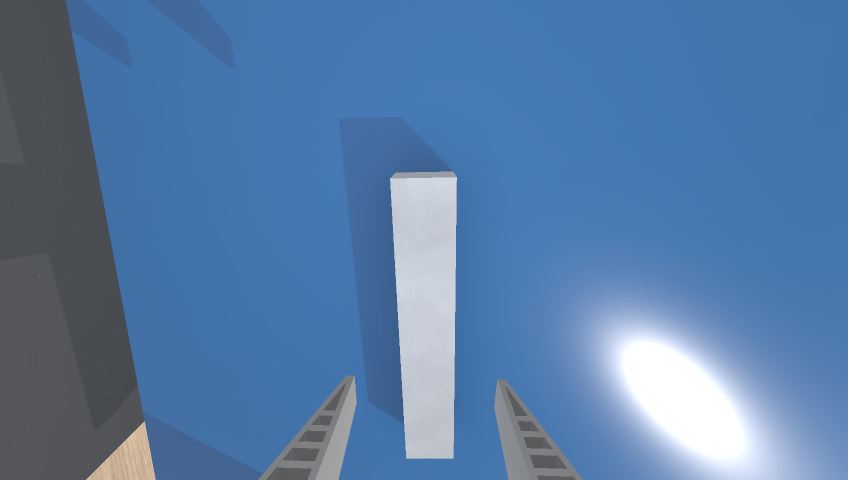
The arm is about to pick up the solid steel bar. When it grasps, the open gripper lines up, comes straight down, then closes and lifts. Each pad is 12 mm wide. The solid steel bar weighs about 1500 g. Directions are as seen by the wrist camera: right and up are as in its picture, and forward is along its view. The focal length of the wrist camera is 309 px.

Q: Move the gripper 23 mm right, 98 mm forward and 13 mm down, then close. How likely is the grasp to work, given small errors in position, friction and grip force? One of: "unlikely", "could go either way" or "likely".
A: unlikely

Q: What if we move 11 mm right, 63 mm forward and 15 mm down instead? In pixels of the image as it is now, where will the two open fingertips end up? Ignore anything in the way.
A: (400, 360) and (488, 363)

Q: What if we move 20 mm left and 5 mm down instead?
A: (299, 404) and (439, 408)
